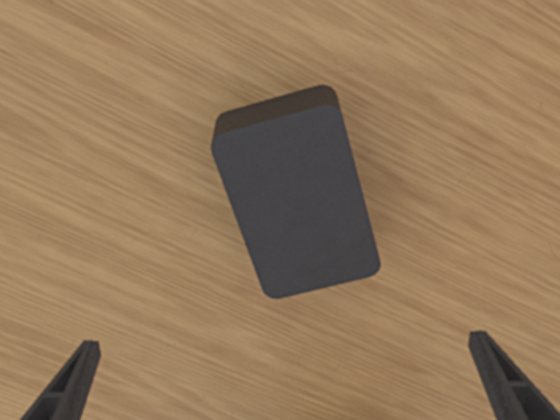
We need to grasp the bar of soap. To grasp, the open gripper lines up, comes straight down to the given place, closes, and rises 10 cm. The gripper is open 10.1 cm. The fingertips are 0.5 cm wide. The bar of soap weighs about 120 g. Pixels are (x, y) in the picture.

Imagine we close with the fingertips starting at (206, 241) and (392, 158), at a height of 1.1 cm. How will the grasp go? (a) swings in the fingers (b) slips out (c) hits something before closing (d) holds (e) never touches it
d
